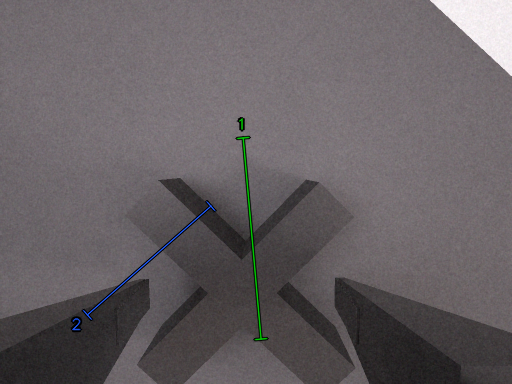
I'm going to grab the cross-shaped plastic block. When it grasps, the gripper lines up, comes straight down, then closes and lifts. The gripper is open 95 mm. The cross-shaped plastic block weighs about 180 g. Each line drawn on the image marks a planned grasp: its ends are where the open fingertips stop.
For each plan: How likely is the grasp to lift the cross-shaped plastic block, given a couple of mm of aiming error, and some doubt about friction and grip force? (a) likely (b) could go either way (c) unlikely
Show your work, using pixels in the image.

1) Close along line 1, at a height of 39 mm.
Open fingertips: (243, 137) and (261, 339)
Way in: clear.
Between the pads: nothing. They close 4 mm short of it.
Answer: c
